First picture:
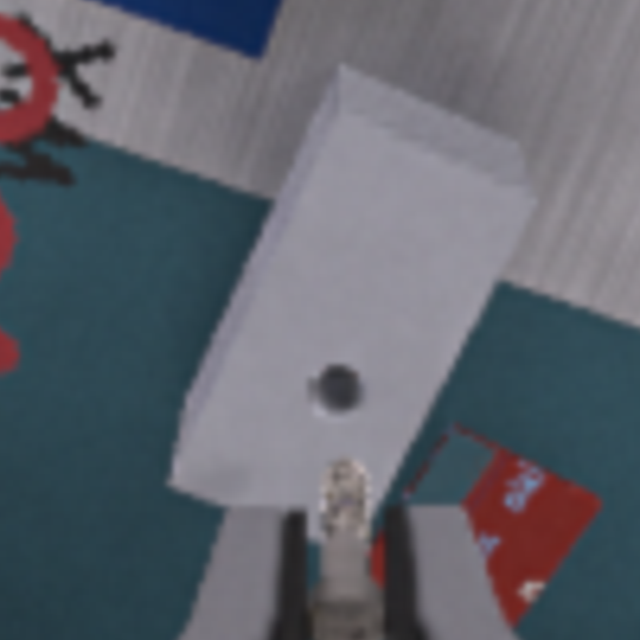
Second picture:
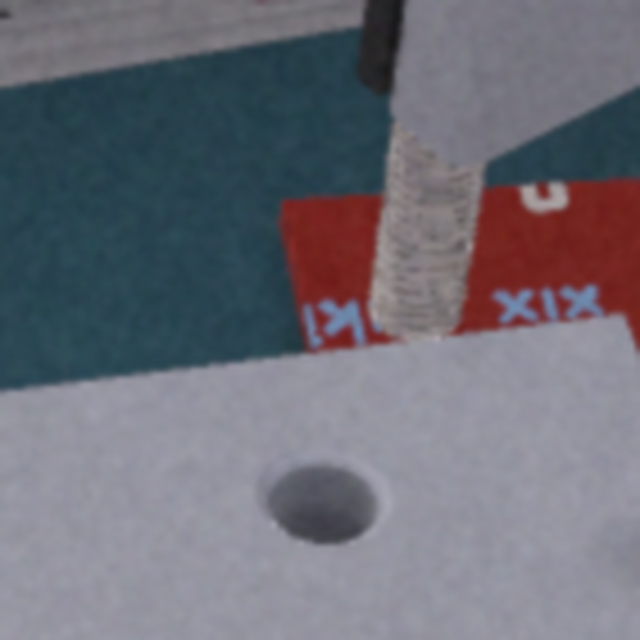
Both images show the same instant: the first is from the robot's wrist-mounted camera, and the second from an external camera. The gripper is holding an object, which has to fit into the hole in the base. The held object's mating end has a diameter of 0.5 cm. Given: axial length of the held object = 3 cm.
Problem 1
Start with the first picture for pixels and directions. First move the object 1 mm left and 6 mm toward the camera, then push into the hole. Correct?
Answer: Yes. It's already straight, so go ahead.
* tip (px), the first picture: (345, 476)
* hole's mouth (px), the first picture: (337, 393)
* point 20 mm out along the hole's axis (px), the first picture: (338, 476)
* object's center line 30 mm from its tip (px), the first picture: (347, 627)
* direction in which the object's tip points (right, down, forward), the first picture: [-0.03, -0.44, 0.90]
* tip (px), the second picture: (415, 311)
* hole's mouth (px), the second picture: (324, 495)
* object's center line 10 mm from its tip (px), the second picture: (435, 171)
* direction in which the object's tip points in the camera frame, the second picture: [0.03, 0.62, 0.78]
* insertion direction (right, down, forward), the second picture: [0.03, 0.62, 0.78]
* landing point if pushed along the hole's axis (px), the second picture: (395, 445)
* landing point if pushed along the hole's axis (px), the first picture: (345, 434)
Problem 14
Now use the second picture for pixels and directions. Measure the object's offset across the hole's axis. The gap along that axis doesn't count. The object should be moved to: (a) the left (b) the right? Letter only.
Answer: a
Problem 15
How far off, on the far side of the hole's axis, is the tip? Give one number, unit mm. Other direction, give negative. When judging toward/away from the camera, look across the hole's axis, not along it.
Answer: +4
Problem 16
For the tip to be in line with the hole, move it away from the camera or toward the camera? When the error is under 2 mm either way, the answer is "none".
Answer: toward
